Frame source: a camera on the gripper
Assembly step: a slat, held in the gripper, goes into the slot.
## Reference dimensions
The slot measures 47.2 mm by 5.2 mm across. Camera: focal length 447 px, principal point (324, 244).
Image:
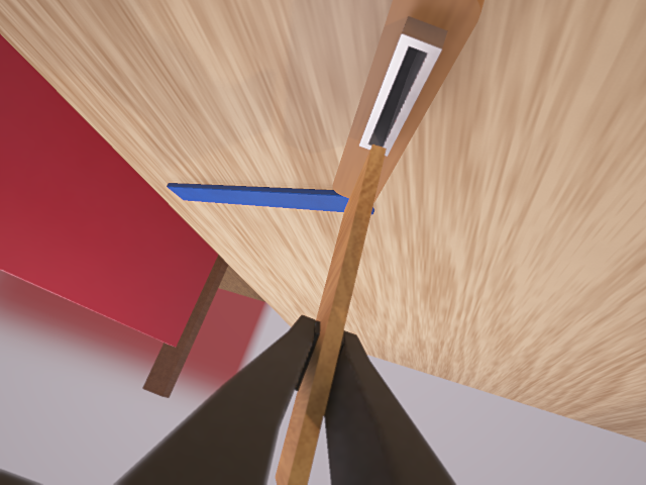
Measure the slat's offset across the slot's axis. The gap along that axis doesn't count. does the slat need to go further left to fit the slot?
no
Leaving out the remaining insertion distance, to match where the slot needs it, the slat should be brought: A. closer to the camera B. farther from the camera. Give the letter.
A
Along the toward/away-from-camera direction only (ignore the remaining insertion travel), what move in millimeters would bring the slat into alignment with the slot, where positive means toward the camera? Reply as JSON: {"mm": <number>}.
{"mm": 24.1}
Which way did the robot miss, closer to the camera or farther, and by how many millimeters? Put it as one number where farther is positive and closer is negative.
+24.1 mm
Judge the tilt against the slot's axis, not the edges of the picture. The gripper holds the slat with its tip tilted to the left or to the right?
The tip is tilted to the left.
